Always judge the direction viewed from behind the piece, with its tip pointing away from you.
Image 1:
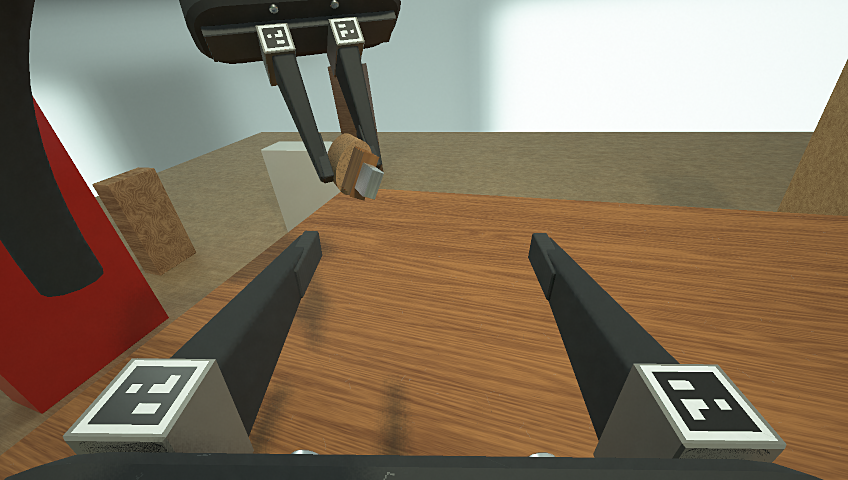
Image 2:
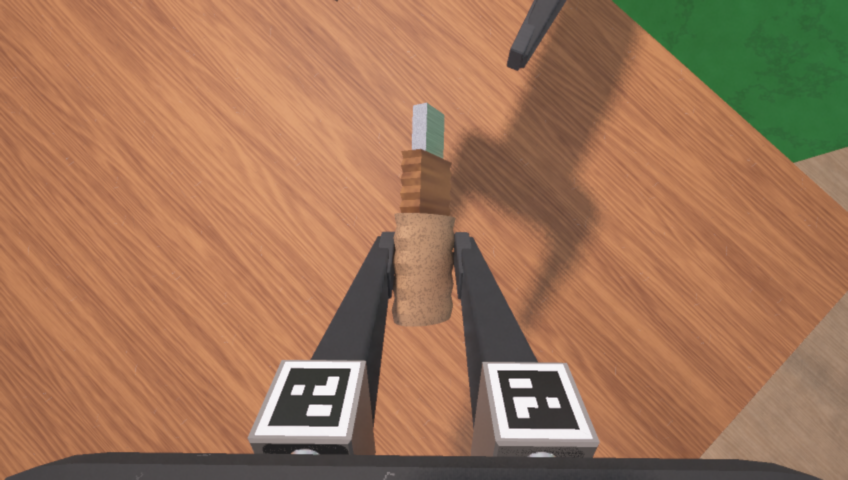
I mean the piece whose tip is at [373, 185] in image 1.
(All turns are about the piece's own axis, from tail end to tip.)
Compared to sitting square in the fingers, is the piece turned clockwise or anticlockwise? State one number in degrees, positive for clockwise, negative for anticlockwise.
-31
